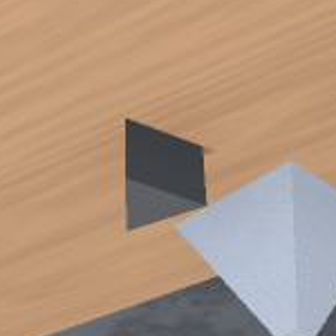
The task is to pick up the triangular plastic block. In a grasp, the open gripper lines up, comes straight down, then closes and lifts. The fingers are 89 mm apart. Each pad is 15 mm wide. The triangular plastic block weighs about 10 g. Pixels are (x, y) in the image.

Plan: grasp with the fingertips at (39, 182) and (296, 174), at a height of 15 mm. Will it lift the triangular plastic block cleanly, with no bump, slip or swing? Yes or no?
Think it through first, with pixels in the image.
Way in: clear.
The fingers overlap it by 11 mm from their tips.
Width at the pads: 27 mm
Once gripped, the pads press on it head-on.
Weight: about 10 g
Center of mass: (152, 175), 3 mm horizontally from the middle of where it's gripped
The pads can hold that.
Answer: Yes
